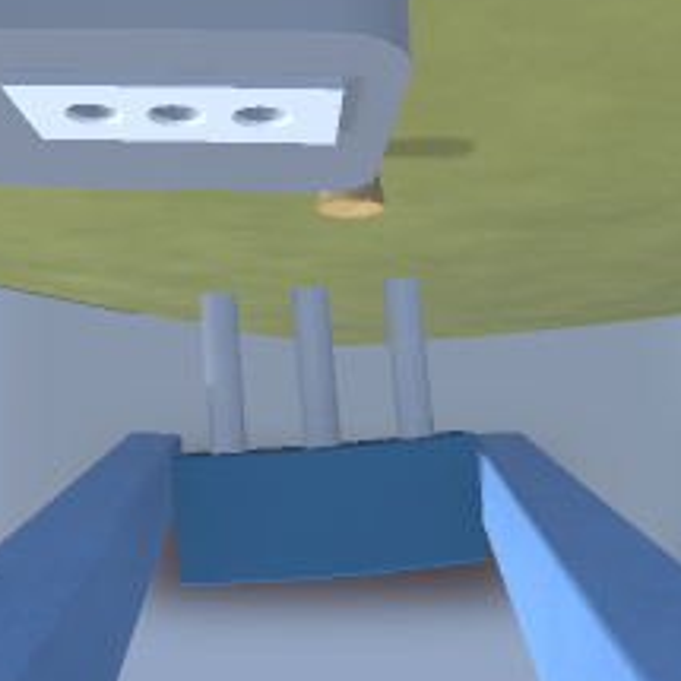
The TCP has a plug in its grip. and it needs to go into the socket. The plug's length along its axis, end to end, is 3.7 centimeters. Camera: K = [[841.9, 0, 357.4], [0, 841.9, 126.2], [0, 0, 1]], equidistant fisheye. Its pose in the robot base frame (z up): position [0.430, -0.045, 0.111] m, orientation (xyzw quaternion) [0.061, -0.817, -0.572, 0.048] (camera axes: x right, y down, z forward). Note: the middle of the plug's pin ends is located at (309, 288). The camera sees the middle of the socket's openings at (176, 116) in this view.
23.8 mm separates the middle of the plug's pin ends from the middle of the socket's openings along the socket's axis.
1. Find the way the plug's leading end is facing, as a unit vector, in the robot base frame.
[0.08, 0.00, -1.00]

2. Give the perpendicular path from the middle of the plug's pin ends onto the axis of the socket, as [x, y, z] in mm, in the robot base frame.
[18.6, 1.8, 0.0]

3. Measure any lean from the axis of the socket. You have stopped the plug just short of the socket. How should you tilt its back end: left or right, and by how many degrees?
Left, 4.8°

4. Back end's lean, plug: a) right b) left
a

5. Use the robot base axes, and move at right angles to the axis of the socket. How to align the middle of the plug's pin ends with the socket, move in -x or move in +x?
+x
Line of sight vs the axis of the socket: 69.7°
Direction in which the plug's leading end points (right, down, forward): [-0.09, -0.94, 0.33]
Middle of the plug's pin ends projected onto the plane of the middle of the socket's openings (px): (310, 117)
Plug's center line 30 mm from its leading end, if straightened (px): (309, 518)
